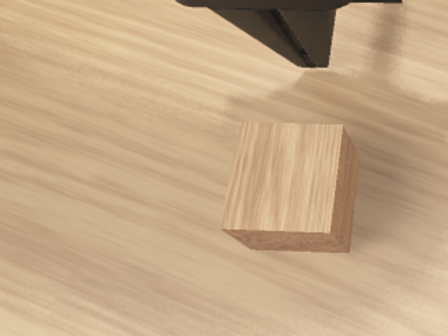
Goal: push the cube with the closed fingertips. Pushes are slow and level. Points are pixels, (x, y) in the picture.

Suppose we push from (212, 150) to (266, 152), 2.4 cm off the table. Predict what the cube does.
It slides, and turns clockwise by about 25° (seen from above).
